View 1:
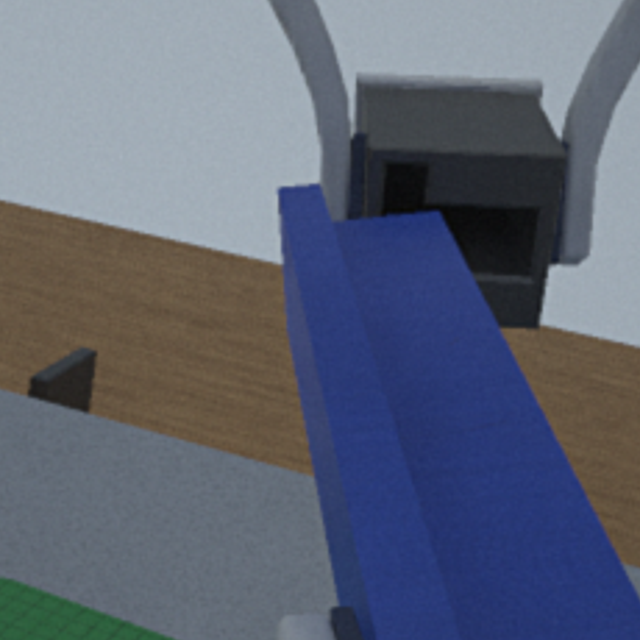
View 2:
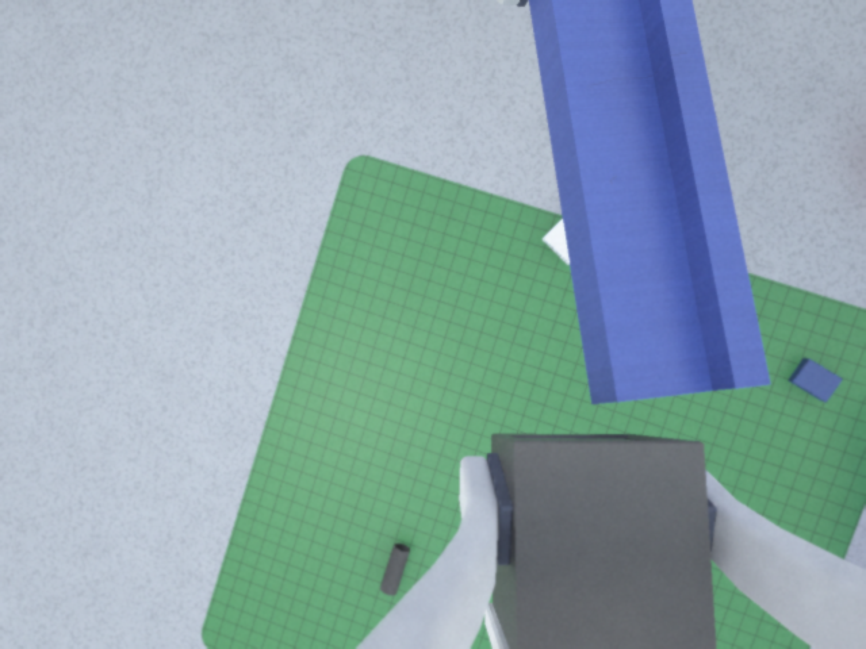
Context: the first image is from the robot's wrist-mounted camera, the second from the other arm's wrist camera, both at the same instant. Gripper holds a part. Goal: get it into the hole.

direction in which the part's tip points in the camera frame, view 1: [-0.02, -0.47, 0.88]
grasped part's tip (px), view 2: (665, 396)
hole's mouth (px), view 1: (456, 241)
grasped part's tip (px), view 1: (360, 253)
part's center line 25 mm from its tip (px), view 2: (644, 273)
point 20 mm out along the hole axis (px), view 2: (579, 335)
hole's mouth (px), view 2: (582, 436)
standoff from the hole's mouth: 8.0 mm
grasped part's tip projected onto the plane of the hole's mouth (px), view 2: (668, 437)
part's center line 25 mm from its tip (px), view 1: (384, 323)
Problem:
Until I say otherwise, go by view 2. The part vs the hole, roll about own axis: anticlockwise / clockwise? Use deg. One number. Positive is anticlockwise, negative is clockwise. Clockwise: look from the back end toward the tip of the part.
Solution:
6
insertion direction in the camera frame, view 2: [-0.01, 0.99, -0.15]
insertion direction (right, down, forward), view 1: [0.10, -0.46, 0.88]
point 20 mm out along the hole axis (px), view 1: (468, 292)
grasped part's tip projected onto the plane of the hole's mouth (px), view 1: (359, 234)
